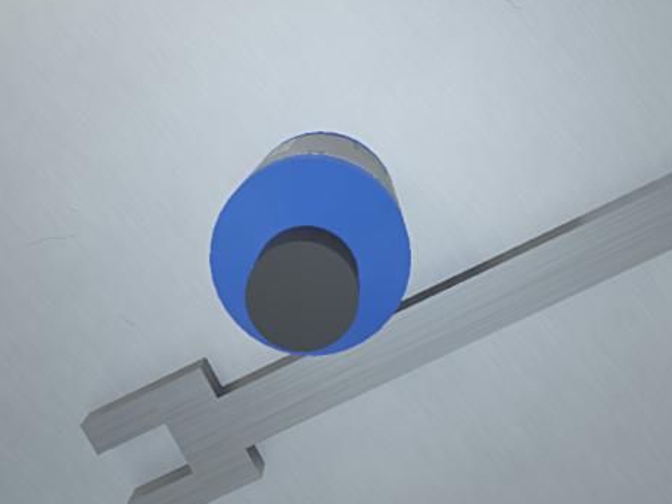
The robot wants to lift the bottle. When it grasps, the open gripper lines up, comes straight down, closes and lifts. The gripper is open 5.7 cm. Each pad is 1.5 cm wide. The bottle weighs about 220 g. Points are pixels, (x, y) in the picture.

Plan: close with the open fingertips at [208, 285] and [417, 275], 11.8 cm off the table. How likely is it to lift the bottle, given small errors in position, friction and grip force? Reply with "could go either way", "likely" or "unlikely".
likely
